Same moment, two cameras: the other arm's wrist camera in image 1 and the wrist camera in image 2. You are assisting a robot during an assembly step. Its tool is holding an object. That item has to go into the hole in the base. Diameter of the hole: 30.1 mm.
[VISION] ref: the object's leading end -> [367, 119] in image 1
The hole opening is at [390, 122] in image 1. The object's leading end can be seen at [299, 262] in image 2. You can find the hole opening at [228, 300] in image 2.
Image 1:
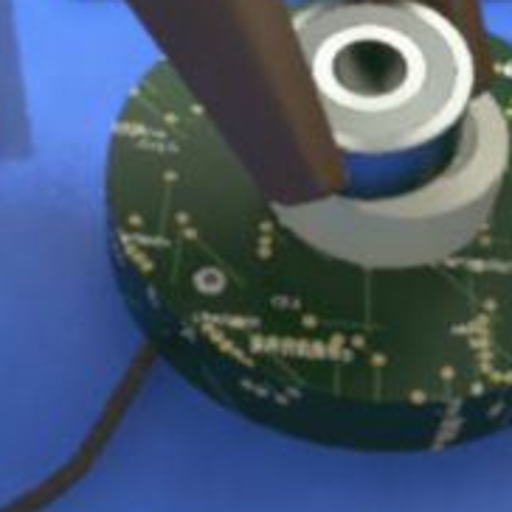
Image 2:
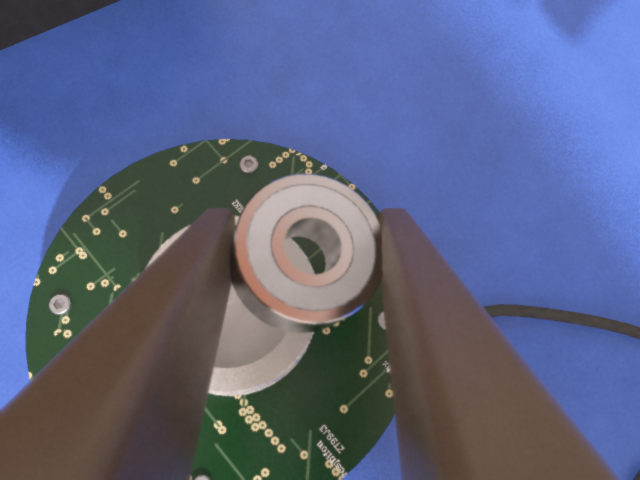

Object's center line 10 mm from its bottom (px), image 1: [369, 76]
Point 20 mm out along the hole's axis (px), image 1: [410, 30]
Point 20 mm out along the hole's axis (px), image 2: [219, 279]
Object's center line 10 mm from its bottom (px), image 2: [310, 248]
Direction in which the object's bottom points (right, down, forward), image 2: [-0.26, 0.28, 0.92]
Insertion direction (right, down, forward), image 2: [-0.08, 0.28, 0.96]
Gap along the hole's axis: 14.6 mm
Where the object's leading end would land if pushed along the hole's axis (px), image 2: [298, 278]
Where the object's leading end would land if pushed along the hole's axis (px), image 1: [353, 185]
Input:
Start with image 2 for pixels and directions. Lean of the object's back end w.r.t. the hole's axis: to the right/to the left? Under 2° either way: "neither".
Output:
Right
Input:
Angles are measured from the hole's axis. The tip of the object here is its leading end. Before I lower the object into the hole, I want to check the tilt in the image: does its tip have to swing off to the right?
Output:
Yes
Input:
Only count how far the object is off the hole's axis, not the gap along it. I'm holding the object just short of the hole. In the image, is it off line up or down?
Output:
up
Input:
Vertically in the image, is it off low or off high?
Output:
High
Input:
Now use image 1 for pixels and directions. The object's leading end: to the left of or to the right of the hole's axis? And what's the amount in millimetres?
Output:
Left, 3.7 mm
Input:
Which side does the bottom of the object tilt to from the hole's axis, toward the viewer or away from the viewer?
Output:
Away
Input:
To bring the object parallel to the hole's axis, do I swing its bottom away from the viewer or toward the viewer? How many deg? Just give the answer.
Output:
Toward, 9°
